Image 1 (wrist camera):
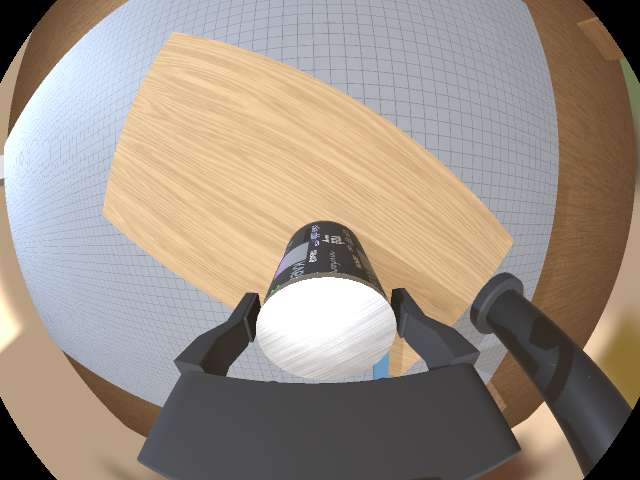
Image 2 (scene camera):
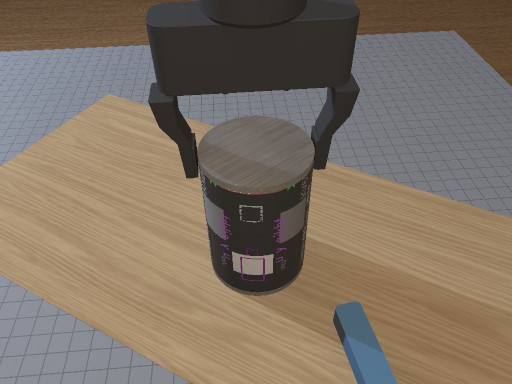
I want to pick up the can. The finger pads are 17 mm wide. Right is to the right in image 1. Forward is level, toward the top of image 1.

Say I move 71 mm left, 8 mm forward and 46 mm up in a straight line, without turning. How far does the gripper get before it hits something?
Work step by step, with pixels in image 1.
Path of the gripper's tip: (325, 304) to (170, 336)
Height above the table: 89 mm to 135 mm
After 3 mm, a finger hits the can at (387, 309).
Answer: About 3 mm
